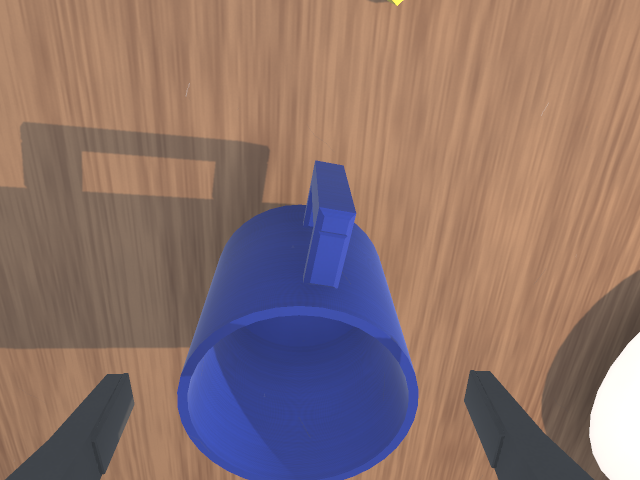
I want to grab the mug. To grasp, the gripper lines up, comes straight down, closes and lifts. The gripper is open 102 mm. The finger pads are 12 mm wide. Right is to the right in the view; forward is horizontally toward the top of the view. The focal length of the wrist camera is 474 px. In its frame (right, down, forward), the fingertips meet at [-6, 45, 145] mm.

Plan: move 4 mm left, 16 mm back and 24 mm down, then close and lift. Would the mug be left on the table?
No.

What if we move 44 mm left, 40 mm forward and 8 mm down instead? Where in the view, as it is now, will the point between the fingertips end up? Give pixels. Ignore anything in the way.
[141, 260]

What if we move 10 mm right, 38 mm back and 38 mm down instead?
[326, 390]

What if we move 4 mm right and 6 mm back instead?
[315, 401]

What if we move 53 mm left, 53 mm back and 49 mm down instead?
[184, 402]
